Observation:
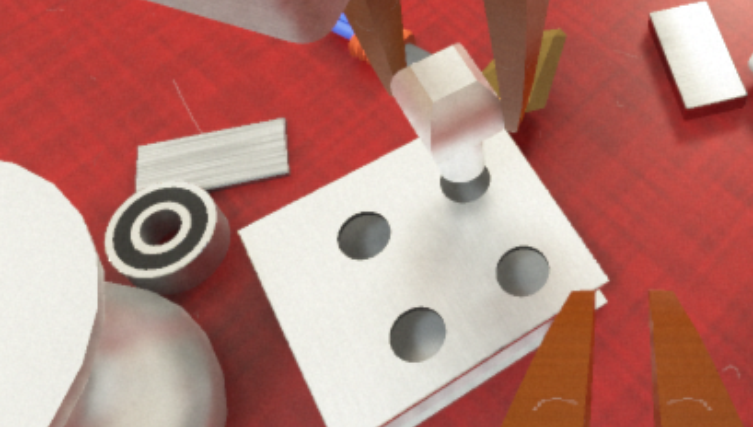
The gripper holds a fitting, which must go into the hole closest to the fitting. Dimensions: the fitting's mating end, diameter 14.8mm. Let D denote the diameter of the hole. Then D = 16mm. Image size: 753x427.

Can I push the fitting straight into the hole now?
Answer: Yes. It's lined up and straight, so push it straight in.

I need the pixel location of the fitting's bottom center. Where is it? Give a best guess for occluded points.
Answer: (461, 162)

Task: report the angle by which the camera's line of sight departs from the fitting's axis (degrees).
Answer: 29°

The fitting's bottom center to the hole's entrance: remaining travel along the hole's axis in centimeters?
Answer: 1.15 cm

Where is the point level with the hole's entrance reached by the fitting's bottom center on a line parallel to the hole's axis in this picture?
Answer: (465, 179)

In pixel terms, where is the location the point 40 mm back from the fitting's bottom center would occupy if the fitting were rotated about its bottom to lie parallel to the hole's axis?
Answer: (446, 90)

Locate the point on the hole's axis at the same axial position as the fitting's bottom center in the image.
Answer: (461, 162)
